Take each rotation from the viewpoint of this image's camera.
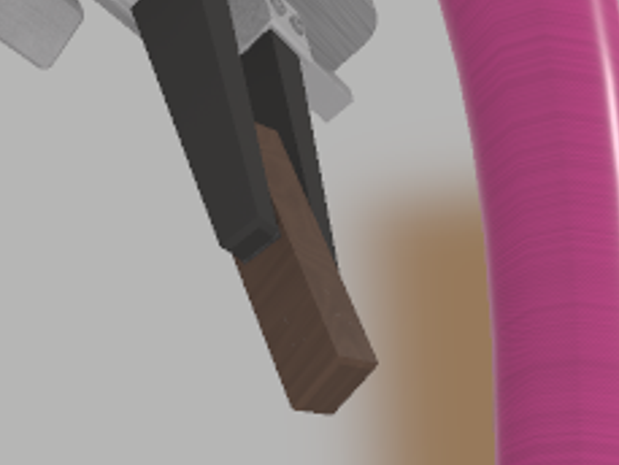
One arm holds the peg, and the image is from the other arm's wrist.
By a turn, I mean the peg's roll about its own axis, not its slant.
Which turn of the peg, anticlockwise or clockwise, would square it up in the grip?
Clockwise
